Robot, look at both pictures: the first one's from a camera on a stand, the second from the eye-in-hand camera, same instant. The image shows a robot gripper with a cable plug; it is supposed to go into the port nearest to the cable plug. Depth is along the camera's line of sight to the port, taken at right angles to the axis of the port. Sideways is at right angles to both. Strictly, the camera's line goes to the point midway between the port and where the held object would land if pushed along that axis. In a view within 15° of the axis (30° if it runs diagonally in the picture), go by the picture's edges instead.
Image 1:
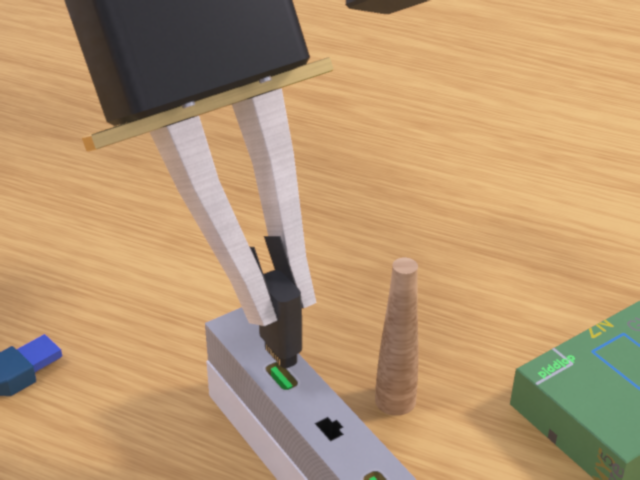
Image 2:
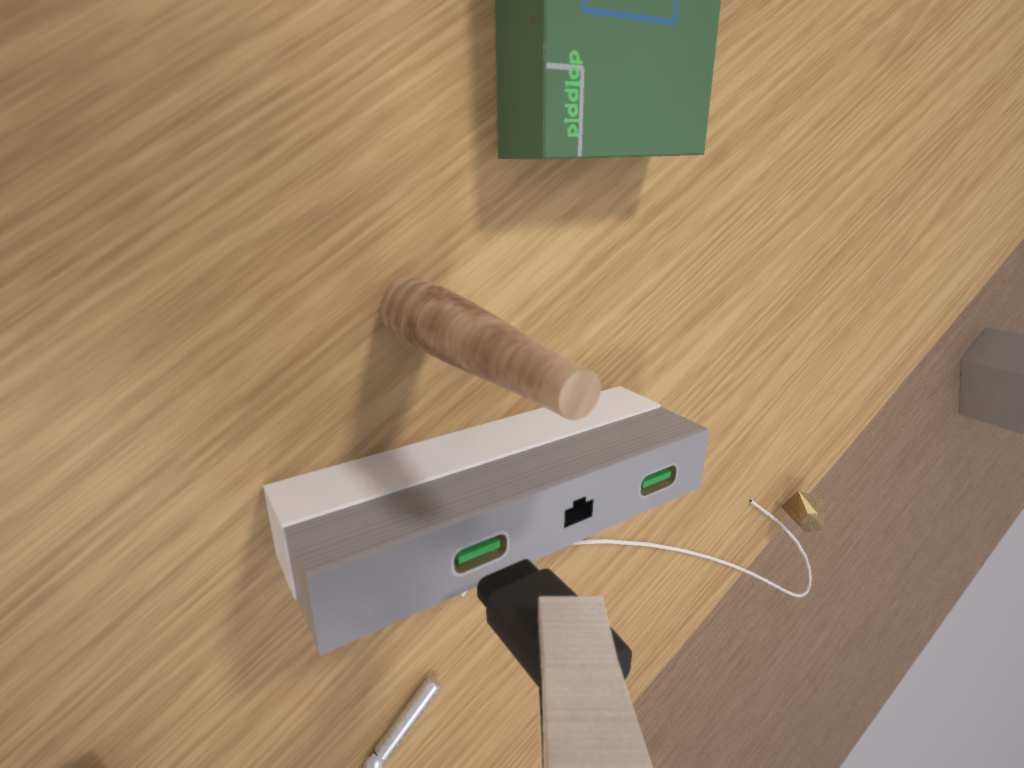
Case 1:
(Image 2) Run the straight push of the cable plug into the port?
Yes. It's lined up and straight, so slide it straight in.
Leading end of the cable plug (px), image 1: [281, 354]
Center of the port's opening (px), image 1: [281, 375]
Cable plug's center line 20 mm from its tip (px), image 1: [280, 320]
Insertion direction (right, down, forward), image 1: [-0.01, 0.78, 0.62]
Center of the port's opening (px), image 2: [481, 553]
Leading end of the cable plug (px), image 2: [504, 578]
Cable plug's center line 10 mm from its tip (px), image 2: [524, 601]
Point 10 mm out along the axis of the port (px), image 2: [499, 573]
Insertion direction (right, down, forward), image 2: [-0.55, -0.32, 0.78]
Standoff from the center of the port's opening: 12.6 mm
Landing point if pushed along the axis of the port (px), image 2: [480, 553]
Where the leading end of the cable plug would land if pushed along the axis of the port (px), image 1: [281, 375]
